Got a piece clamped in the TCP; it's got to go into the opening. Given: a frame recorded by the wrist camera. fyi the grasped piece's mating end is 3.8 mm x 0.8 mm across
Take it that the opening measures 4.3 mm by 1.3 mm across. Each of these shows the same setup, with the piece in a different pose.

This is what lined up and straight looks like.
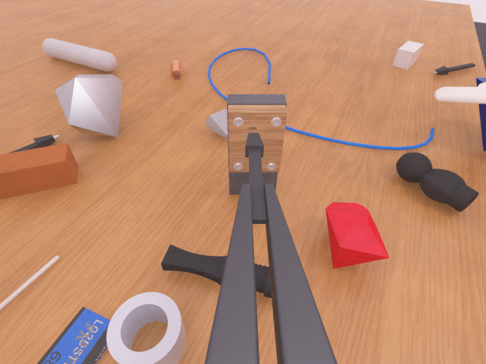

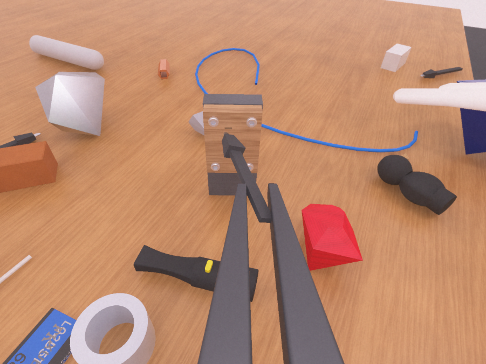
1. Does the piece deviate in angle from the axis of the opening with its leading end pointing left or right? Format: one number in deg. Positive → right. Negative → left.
-16
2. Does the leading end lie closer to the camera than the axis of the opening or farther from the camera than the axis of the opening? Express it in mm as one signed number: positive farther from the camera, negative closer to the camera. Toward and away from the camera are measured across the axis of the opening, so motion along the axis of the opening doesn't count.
0.6
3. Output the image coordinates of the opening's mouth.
x=228, y=128
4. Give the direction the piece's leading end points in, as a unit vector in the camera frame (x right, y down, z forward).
[-0.28, -0.67, 0.68]
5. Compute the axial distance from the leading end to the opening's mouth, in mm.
3.2 mm

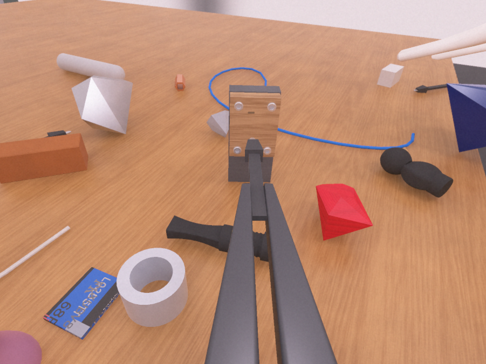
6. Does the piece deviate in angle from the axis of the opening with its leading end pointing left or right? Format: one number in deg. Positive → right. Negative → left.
0
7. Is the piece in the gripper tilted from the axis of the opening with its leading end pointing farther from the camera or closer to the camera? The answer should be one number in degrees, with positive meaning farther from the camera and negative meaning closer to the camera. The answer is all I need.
0
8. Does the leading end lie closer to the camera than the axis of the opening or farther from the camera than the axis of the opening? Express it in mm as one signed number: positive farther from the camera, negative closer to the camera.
1.6
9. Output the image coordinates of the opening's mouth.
x=251, y=112
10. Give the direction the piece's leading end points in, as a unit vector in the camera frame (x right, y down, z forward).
[0.00, -0.62, 0.78]
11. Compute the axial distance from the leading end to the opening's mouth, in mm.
29.1 mm

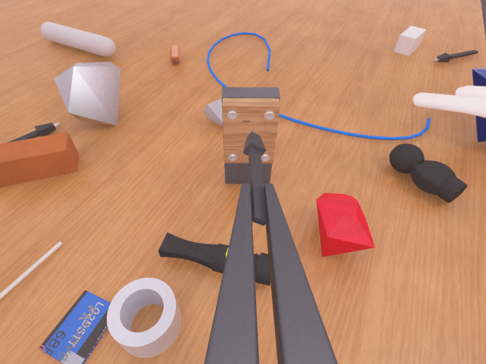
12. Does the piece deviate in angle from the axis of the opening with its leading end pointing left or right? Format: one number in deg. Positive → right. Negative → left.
-1
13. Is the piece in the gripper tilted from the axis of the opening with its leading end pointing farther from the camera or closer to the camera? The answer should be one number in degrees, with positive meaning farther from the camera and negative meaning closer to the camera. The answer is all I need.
3
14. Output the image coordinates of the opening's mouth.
x=246, y=121
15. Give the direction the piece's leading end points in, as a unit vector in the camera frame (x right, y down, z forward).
[0.00, -0.70, 0.72]
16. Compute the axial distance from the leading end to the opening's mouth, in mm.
8.9 mm

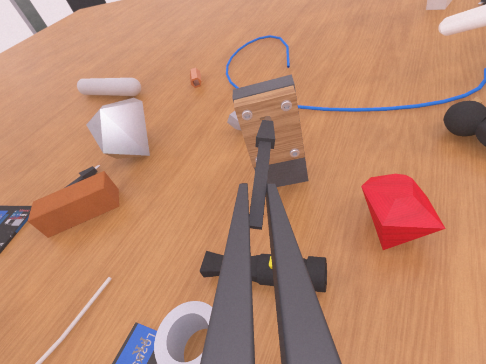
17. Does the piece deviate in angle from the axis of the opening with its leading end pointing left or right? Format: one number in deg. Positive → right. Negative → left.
11
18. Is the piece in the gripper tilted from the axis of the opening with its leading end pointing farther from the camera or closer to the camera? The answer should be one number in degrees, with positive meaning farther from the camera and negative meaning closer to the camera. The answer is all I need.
-11
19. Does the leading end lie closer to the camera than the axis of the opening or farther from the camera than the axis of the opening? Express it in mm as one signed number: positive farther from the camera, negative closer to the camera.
-1.5
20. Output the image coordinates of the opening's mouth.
x=263, y=117
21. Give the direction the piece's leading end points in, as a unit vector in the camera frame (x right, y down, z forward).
[0.14, -0.84, 0.53]
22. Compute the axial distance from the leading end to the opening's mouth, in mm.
1.4 mm

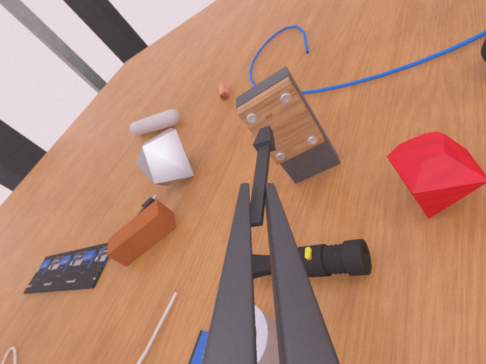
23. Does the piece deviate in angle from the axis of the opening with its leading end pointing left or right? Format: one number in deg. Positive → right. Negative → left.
9
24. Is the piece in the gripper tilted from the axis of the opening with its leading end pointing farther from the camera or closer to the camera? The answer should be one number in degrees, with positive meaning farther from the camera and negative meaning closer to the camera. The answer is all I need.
-5
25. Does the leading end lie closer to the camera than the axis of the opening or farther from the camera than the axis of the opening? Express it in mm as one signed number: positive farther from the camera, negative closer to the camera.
2.4
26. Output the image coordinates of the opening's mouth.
x=268, y=115
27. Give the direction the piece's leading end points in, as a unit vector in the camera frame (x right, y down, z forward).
[0.14, -0.77, 0.63]
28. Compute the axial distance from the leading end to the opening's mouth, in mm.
3.7 mm

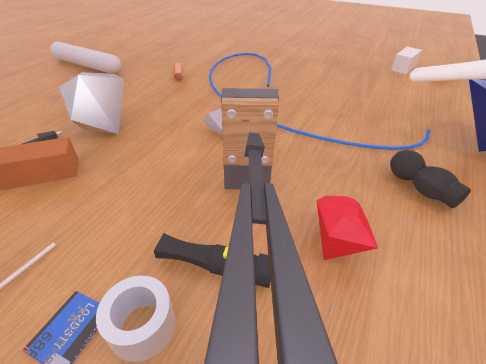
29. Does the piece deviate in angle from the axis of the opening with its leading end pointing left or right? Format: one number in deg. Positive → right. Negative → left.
-1
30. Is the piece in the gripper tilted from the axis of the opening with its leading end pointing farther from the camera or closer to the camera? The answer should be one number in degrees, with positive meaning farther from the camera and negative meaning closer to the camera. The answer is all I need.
-2
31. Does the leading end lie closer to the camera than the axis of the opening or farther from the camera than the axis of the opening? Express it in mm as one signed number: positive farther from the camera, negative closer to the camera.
0.9
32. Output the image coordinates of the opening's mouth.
x=245, y=120
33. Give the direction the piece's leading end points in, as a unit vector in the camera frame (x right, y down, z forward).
[0.00, -0.70, 0.72]
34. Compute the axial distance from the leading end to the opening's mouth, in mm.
9.8 mm

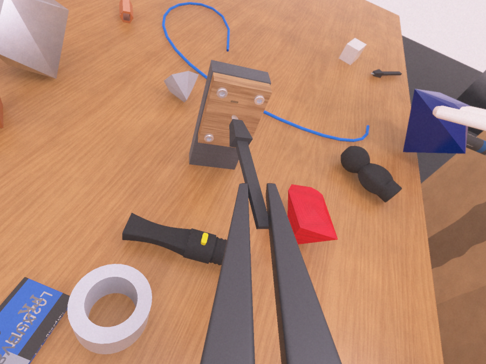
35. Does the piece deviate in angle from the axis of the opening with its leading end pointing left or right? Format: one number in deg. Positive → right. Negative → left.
-5
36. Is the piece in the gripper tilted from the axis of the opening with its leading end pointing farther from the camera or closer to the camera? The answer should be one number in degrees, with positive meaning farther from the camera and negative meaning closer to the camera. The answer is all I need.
-8
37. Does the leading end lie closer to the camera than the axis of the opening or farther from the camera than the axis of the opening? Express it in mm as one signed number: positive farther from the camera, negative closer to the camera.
0.3
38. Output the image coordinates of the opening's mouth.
x=234, y=101
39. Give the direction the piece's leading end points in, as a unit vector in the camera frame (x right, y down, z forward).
[-0.20, -0.84, 0.50]
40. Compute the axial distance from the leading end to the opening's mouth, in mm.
10.6 mm
